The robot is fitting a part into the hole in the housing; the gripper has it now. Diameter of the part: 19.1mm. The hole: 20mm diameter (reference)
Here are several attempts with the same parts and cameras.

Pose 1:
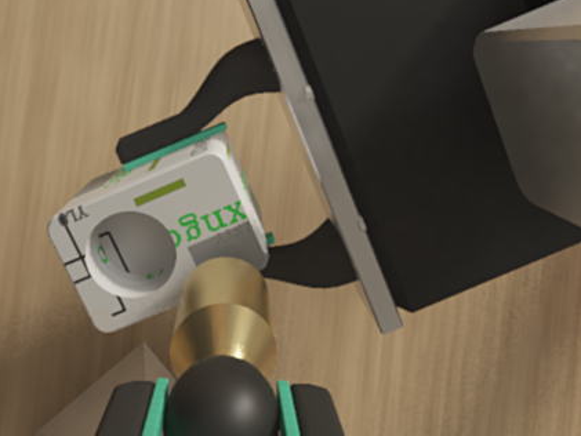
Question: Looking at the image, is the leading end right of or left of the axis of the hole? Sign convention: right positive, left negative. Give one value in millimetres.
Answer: +22.1
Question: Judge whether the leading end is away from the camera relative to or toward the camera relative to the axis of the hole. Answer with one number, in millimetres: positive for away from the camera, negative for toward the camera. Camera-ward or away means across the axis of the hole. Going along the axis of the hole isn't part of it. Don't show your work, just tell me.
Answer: +3.7
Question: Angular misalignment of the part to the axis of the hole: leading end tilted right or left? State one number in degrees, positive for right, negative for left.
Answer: 0
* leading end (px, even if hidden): (225, 297)
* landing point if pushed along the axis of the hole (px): (225, 291)

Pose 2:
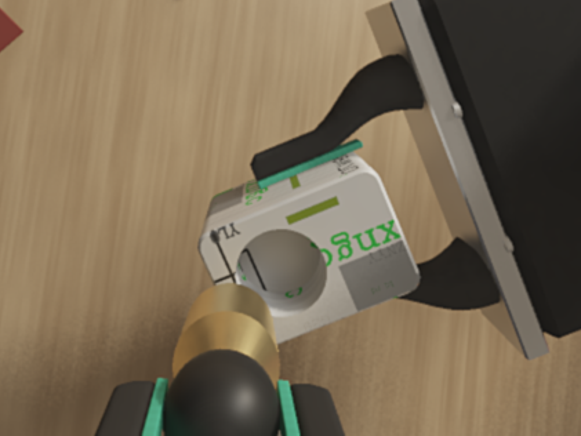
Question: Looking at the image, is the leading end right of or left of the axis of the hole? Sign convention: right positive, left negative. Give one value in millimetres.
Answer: -11.3
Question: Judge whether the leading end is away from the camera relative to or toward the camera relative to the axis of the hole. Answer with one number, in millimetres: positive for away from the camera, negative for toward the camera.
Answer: +11.4
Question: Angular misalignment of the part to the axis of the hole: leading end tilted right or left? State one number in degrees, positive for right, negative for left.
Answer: -1
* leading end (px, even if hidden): (229, 327)
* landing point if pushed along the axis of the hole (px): (230, 322)

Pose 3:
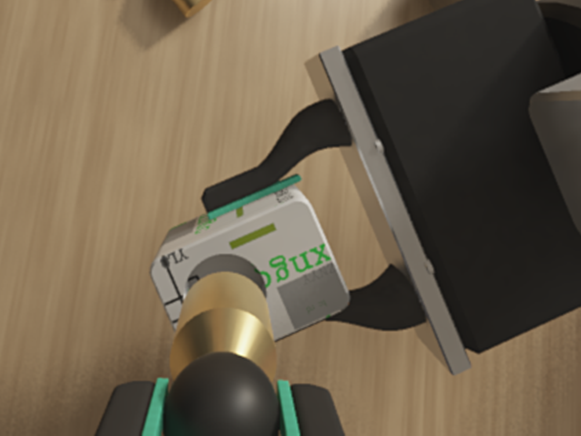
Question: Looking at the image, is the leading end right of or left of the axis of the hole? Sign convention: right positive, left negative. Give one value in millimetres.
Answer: 0.0
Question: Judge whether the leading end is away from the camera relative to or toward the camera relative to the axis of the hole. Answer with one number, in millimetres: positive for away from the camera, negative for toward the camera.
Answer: 0.0
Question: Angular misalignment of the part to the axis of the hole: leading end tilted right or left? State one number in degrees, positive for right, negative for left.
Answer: 0
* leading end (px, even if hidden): (224, 315)
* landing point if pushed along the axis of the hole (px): (225, 295)

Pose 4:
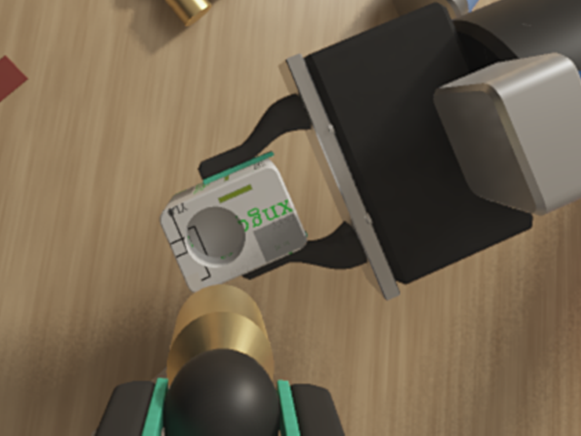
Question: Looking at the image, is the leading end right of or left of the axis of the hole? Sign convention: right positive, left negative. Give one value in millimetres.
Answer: +3.2
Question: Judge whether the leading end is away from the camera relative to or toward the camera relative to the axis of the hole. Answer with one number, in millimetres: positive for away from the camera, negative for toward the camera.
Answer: +5.4
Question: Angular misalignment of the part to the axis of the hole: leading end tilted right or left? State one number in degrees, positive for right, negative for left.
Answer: -1
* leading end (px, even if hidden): (219, 329)
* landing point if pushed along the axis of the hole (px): (223, 254)

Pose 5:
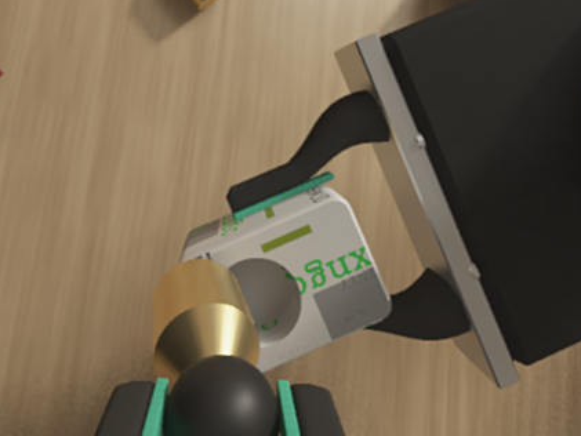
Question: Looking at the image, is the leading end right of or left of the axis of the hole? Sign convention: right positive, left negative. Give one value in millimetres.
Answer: -13.1
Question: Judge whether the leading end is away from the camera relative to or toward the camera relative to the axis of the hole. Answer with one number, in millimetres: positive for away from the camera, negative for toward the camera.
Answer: -1.3
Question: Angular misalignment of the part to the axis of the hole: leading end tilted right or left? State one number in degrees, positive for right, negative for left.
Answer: -10
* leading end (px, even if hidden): (196, 299)
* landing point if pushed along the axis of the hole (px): (197, 296)

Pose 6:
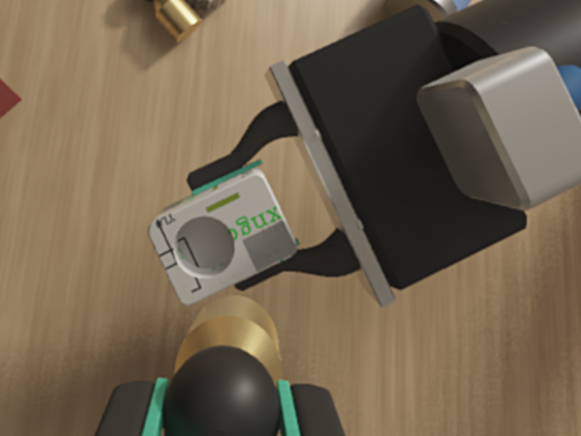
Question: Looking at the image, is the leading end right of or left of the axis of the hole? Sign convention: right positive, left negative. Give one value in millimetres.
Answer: +10.7
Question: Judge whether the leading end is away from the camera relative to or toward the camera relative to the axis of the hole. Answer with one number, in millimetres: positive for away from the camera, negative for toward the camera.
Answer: +5.9
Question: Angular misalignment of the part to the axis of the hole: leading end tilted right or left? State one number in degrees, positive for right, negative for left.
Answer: +4
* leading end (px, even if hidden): (233, 341)
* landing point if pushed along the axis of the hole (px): (234, 269)

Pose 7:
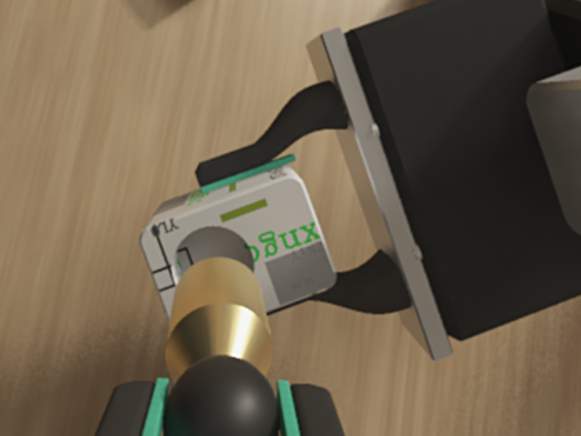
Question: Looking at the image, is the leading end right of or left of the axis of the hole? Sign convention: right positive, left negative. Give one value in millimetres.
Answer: +1.7
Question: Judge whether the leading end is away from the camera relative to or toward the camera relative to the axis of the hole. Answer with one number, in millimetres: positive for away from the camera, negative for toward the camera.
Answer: +2.4
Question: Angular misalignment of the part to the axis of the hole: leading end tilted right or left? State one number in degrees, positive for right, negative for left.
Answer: -3
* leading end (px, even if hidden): (217, 298)
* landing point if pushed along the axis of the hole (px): (219, 277)

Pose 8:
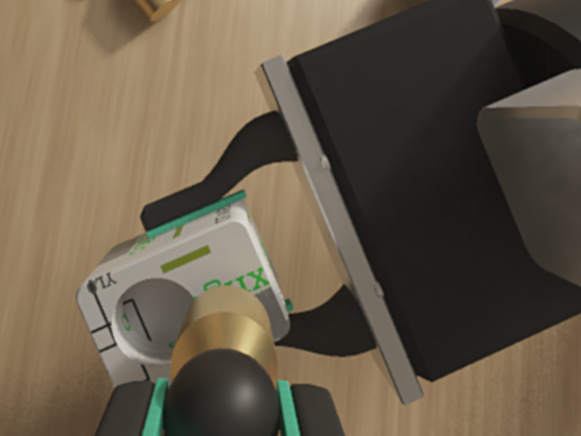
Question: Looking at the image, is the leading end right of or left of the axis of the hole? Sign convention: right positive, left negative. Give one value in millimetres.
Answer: +15.5
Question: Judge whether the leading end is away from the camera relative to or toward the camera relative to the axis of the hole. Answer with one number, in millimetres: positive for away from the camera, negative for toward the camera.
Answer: -2.9
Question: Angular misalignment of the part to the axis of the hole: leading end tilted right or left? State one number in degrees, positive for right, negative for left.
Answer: +2
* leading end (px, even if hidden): (226, 330)
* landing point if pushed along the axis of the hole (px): (226, 321)
